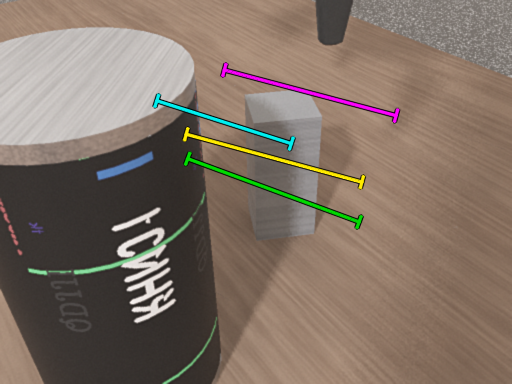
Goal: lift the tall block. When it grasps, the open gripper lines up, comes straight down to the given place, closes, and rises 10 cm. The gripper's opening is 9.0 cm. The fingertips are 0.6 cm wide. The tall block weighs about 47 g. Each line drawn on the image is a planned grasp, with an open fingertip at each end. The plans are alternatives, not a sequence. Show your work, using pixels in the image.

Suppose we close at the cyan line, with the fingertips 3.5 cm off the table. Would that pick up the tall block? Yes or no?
Open fingertips: [156, 100] and [291, 143]
Way in: a finger hits the tall block at [299, 90].
Answer: No

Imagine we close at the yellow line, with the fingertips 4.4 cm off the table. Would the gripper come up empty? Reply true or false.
Open fingertips: [186, 134] and [361, 182]
Way in: clear.
The fingers overlap it by 2.3 cm from their tips.
They meet a corner or a slope.
That's too steep for friction to hold.
Answer: true
